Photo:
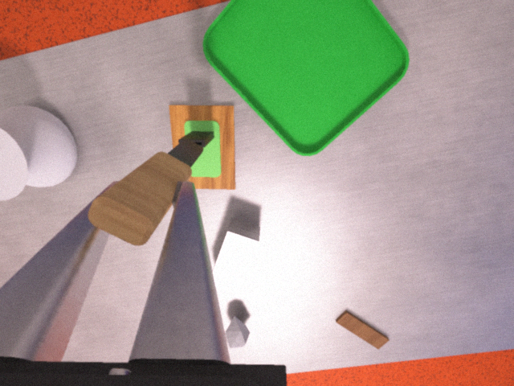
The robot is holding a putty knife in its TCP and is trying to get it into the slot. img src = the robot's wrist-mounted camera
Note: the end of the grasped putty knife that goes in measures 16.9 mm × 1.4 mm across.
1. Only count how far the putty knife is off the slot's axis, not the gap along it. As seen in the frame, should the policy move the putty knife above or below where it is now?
Below
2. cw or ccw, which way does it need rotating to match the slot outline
ccw
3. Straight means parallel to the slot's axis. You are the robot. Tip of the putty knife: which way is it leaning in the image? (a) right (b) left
b
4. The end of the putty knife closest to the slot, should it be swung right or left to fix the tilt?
It should be swung right.
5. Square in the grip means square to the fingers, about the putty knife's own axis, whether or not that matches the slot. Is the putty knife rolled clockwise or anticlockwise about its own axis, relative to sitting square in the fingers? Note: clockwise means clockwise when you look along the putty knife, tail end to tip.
clockwise
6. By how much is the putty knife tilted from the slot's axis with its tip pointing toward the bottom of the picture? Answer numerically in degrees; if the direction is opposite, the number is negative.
-1
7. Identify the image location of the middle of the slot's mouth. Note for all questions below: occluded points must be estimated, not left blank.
(191, 143)
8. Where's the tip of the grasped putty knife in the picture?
(195, 143)
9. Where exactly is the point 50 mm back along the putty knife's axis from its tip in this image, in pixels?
(179, 160)
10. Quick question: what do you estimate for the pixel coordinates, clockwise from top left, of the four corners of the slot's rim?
(180, 142), (201, 142), (202, 145), (181, 144)
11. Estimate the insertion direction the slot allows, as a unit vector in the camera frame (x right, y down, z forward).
[0.05, -0.35, 0.94]
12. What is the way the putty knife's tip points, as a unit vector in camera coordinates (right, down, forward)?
[0.01, -0.37, 0.93]
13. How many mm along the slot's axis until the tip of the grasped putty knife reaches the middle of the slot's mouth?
Unclear from this far: about 0 to 27 mm. A closer look would help.
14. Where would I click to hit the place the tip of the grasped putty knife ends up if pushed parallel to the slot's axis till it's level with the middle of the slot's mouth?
(198, 141)
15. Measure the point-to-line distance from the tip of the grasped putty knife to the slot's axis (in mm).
6.4 mm
